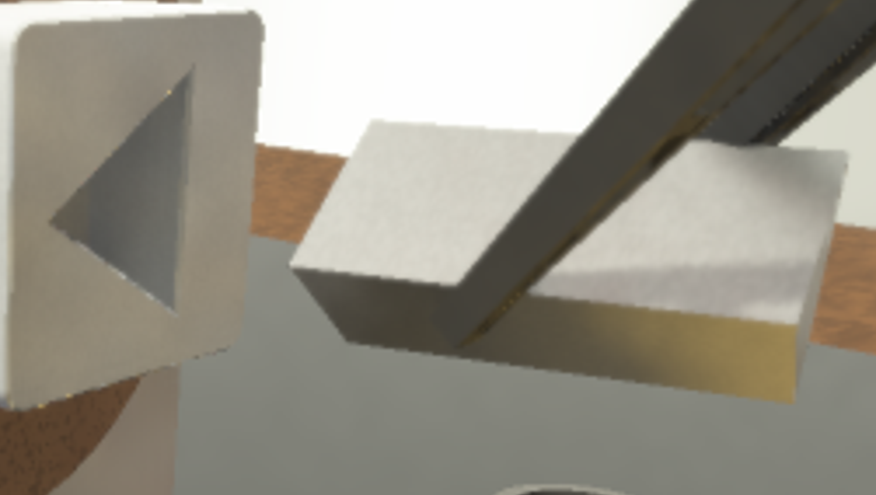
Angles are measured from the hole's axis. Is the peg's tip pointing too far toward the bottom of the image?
Yes

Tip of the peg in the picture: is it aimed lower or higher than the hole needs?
lower

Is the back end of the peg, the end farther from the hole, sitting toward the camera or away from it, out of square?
Away from it

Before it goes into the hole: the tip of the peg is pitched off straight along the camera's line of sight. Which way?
Toward the lens

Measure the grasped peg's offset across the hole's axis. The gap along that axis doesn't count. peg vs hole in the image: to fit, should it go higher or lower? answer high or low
high

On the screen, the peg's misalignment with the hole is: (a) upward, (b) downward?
(b) downward
